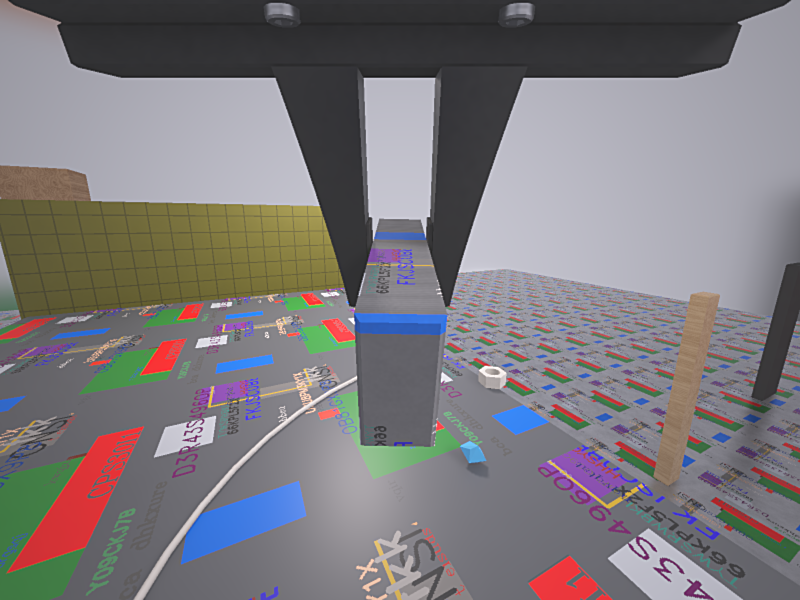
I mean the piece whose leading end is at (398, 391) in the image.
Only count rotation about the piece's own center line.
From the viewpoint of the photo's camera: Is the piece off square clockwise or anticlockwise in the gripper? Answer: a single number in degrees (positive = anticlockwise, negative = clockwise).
-1.2
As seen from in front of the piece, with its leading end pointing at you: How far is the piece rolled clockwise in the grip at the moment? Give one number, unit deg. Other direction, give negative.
1.2
